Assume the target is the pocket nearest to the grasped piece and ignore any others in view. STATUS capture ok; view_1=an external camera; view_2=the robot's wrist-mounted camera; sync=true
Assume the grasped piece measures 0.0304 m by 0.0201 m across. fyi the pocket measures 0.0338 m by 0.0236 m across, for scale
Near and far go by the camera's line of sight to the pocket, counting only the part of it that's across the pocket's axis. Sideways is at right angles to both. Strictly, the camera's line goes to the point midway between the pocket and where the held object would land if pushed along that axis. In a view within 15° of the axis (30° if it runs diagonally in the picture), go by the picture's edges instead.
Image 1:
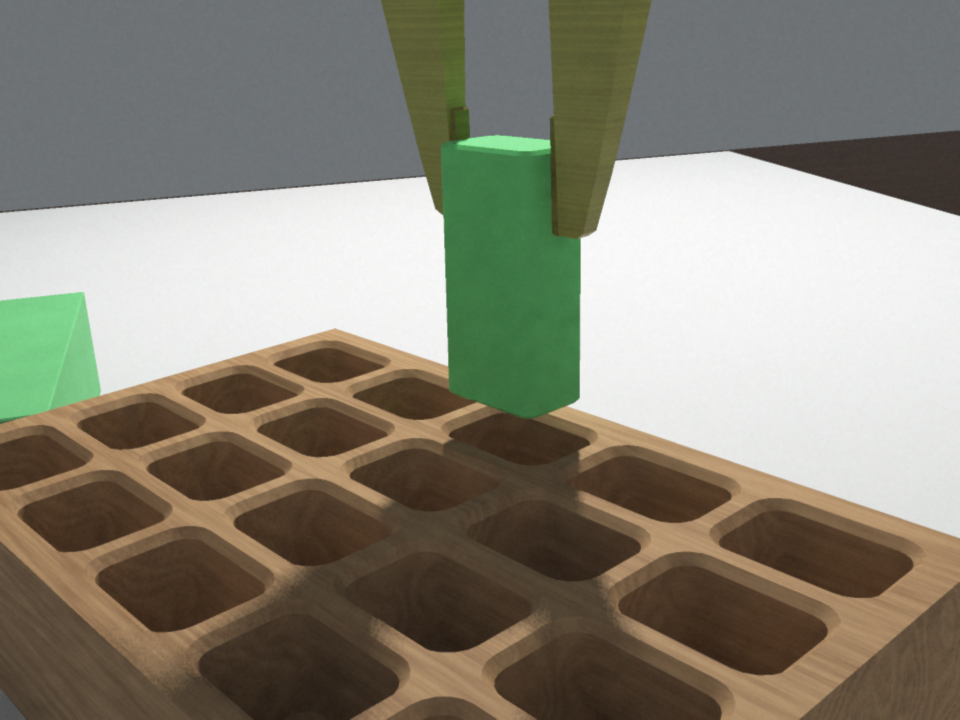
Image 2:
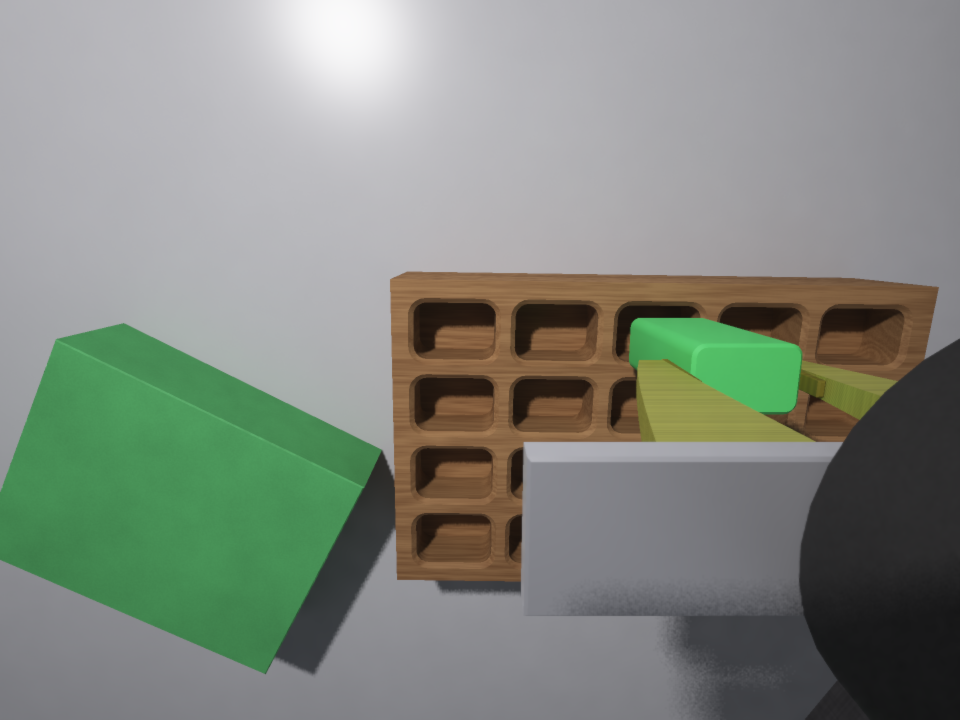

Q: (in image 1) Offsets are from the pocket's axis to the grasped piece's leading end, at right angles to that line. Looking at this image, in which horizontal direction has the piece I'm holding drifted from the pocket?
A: To the left.
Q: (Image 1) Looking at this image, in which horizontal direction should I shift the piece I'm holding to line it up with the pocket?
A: To the right.
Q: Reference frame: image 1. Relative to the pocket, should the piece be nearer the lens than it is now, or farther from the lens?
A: Farther
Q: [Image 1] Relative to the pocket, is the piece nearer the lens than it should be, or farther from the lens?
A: Nearer
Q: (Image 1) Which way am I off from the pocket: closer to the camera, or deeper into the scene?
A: Closer to the camera.
